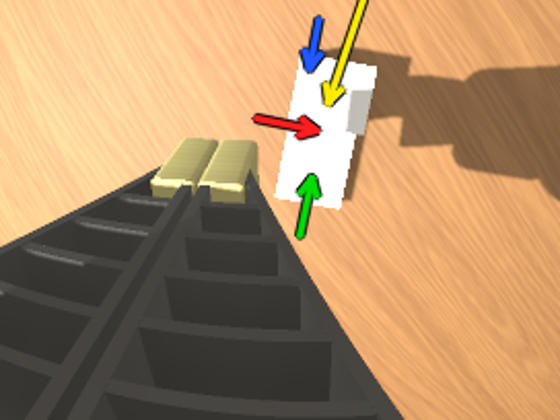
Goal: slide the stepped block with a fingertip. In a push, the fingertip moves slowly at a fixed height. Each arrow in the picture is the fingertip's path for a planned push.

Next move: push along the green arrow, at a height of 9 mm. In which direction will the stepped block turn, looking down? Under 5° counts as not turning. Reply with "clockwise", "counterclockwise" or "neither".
neither
